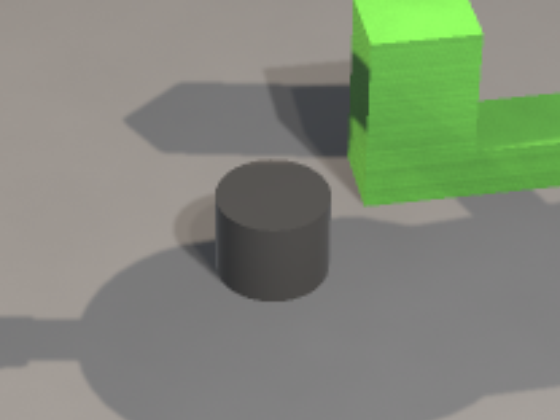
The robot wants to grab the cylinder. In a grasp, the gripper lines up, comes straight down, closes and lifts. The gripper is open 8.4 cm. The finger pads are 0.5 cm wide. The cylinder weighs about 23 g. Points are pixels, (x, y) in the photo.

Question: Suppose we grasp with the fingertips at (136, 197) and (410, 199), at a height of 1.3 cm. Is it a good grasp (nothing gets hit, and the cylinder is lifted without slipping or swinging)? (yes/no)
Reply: no
